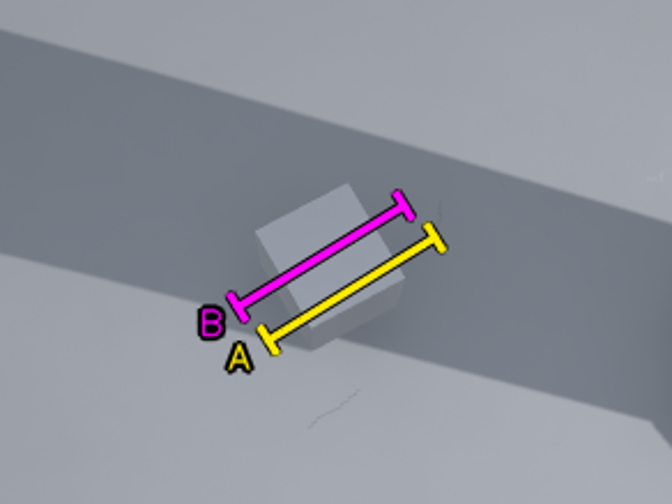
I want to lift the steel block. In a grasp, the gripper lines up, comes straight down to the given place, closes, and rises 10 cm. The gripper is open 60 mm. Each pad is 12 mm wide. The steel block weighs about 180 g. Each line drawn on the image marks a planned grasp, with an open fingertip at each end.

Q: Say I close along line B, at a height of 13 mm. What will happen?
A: It's held firmly, and lifts cleanly.
